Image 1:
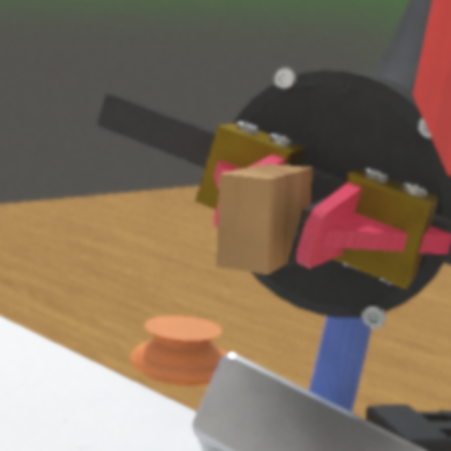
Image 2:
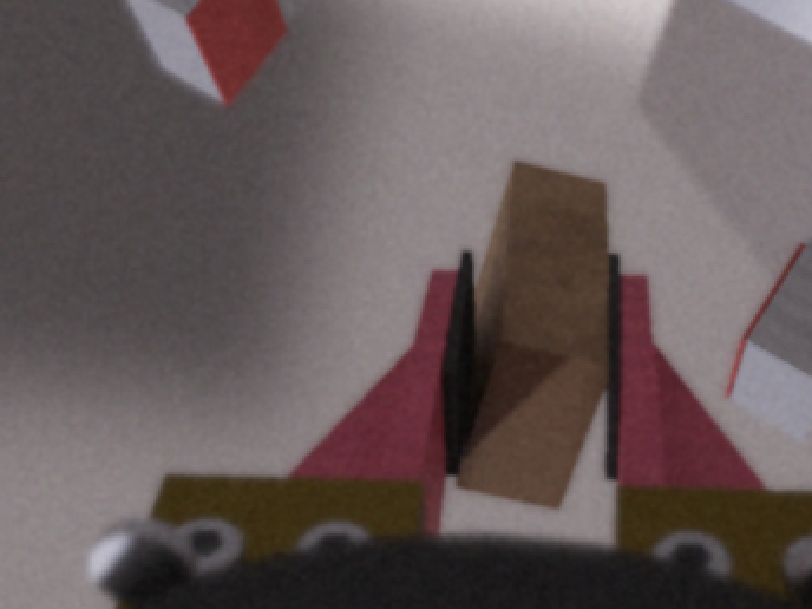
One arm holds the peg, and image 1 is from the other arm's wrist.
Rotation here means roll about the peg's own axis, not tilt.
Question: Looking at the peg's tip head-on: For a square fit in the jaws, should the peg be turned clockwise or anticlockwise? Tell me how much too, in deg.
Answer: 15 degrees clockwise

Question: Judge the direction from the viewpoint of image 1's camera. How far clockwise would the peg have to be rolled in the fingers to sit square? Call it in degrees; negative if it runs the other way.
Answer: 15

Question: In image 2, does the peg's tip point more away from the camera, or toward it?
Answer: away

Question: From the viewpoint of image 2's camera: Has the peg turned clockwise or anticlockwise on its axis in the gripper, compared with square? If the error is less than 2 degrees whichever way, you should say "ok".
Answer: clockwise
